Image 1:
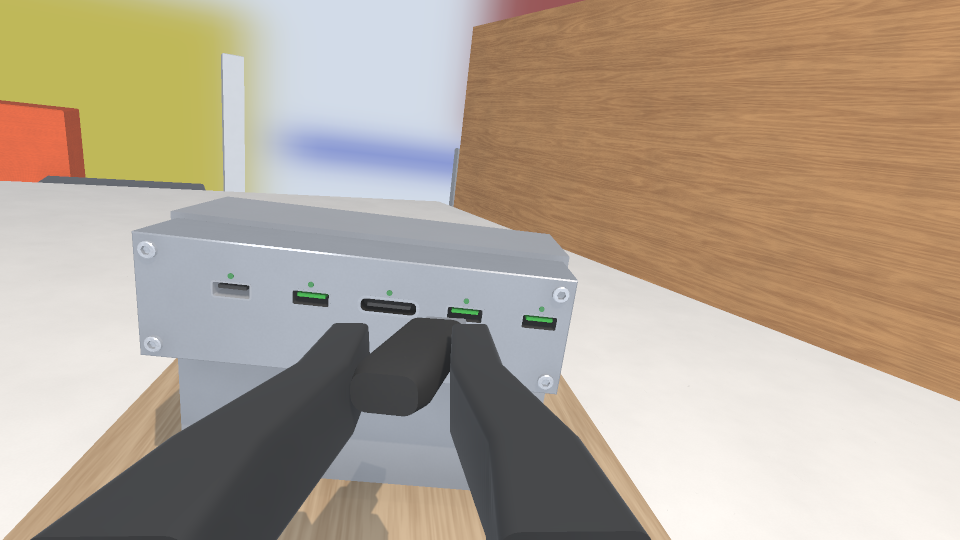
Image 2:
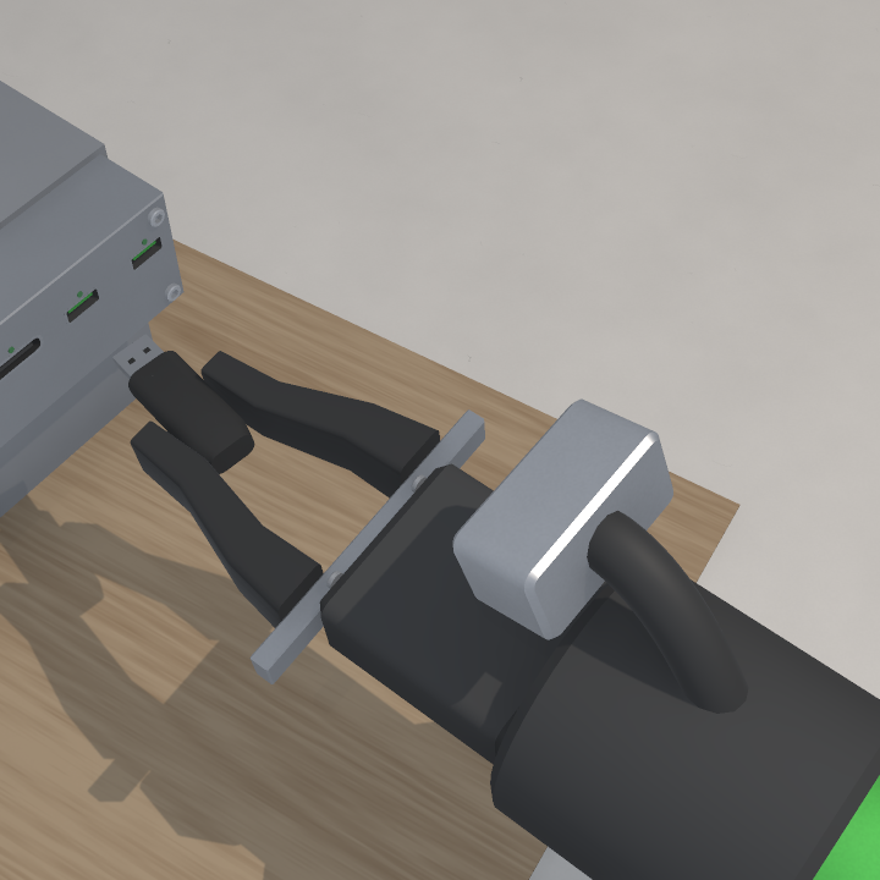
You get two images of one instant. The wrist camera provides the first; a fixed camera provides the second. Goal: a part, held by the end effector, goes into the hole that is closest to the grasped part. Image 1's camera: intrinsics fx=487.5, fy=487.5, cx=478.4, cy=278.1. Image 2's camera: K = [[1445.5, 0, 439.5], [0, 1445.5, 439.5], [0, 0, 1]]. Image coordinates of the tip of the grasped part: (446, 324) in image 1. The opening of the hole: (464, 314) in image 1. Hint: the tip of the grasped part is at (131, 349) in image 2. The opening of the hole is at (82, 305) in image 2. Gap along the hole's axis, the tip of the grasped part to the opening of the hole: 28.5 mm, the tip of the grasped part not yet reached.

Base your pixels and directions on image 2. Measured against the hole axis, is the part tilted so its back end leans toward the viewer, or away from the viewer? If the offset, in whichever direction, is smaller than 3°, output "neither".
Toward
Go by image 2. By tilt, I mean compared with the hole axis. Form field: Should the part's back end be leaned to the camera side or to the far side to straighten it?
The back end should be leaned 10° to the far side.
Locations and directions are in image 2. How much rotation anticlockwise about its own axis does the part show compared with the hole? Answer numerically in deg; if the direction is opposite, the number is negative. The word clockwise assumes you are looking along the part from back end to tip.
6
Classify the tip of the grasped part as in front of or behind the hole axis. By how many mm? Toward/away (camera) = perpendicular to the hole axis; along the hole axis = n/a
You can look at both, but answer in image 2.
9 mm in front
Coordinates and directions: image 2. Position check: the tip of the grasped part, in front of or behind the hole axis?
In front
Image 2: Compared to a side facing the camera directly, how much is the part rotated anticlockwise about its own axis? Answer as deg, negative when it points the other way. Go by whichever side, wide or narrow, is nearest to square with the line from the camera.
-12
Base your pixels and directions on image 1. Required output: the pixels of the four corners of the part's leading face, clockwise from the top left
(426, 315), (466, 318), (465, 333), (426, 330)
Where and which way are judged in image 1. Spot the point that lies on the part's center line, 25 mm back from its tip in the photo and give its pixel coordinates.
(422, 350)
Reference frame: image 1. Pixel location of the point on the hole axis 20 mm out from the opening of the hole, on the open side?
(465, 337)
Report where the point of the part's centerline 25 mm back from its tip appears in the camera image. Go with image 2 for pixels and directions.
(178, 398)
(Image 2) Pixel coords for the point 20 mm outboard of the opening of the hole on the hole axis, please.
(130, 337)
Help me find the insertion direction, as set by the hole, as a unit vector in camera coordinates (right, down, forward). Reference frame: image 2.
[-0.79, -0.50, 0.36]
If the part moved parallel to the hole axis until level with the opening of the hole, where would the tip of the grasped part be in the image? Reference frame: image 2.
(62, 303)
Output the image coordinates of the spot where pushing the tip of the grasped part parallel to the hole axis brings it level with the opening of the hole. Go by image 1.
(448, 294)
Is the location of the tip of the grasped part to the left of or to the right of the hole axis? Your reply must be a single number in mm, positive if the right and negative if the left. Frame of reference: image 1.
-6
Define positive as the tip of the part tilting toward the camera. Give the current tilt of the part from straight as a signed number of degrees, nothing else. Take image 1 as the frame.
-6
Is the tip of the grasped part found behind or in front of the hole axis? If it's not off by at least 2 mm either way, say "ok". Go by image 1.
In front
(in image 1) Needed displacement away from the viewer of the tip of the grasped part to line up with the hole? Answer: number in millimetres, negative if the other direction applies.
7
